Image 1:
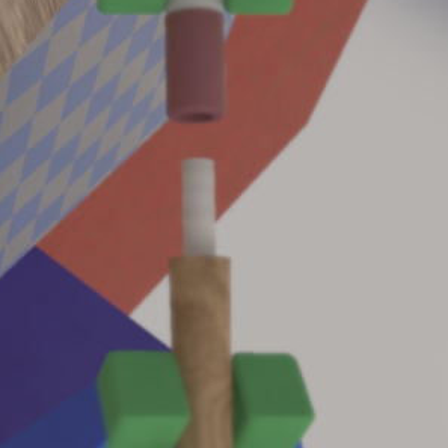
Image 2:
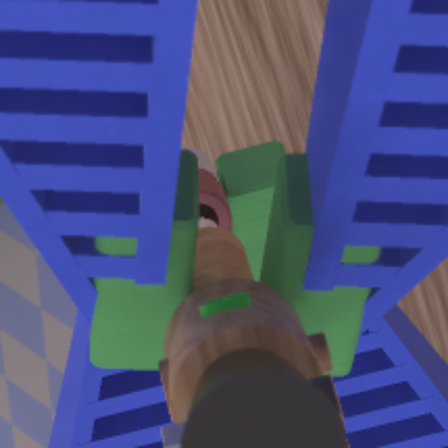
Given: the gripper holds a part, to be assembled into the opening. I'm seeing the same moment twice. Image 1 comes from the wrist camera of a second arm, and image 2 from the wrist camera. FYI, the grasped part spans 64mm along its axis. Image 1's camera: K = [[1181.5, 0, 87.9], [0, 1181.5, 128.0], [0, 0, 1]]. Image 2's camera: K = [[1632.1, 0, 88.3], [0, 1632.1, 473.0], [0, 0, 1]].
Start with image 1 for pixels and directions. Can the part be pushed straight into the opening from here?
Yes. It's lined up and straight, so push it straight in.
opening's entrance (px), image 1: (196, 117)
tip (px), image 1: (197, 161)
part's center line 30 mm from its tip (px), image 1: (202, 420)
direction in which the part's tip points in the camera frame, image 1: [0.00, -0.97, 0.24]
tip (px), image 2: (202, 235)
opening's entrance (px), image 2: (199, 223)
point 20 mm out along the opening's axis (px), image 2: (211, 269)
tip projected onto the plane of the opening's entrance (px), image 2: (199, 224)
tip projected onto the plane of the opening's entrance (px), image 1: (196, 117)
